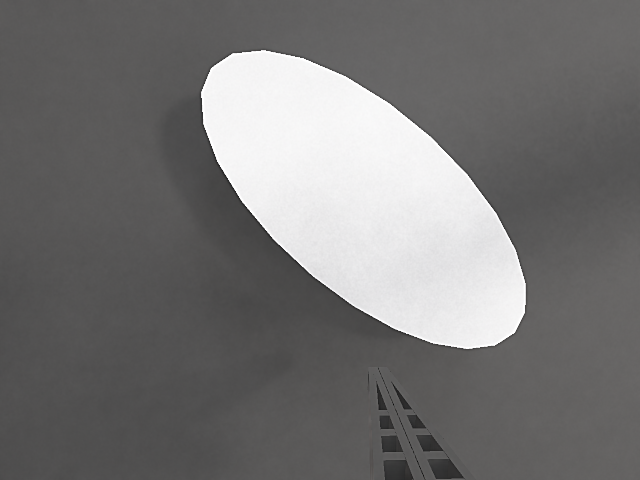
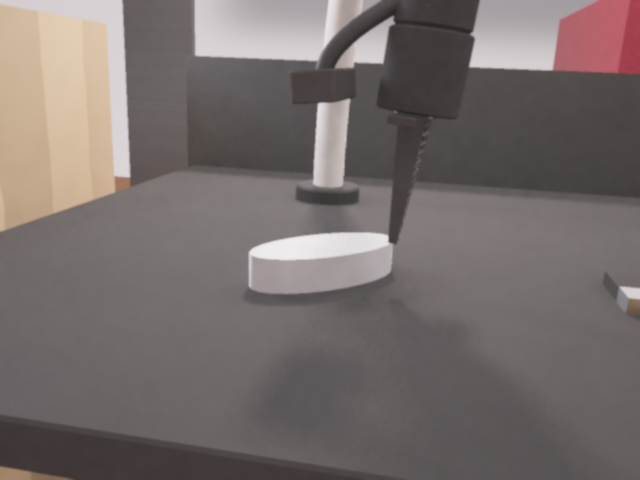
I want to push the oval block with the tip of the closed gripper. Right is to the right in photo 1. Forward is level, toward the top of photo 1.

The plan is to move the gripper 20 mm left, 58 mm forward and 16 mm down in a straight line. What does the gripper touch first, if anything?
The oval block
